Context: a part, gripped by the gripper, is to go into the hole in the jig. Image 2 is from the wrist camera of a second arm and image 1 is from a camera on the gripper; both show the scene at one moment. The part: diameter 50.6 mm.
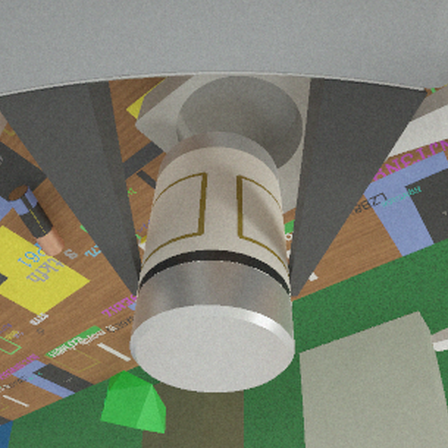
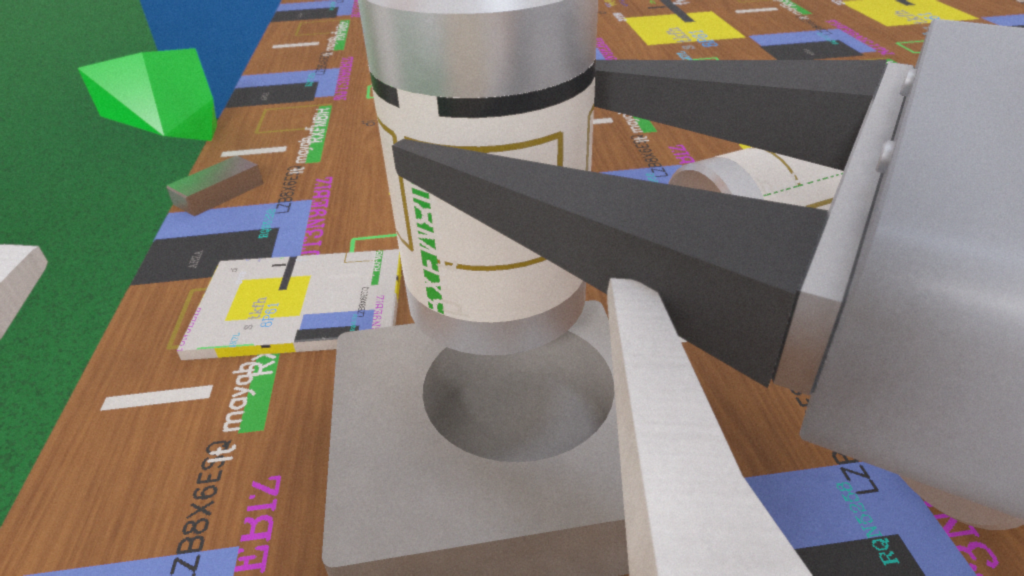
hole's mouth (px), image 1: (239,131)
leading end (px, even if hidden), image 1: (218,178)
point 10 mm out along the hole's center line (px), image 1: (239,143)
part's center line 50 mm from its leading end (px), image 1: (215,264)
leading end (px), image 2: (497,299)
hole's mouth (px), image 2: (518,383)
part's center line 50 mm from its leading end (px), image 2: (487,139)
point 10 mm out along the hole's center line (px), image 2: (517,359)
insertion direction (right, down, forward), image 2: [0.03, 0.79, 0.61]
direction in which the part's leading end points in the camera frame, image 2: [0.03, 0.79, 0.61]
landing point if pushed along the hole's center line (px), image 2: (500,352)
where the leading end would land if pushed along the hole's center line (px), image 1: (219,151)
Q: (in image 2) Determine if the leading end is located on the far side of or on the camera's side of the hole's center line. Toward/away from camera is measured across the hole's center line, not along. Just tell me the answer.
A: far side
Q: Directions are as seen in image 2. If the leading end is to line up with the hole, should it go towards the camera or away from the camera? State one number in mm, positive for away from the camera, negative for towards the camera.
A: -13.8
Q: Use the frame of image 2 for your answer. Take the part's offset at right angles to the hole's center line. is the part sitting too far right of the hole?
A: no
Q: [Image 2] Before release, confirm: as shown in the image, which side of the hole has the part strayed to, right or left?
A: Left
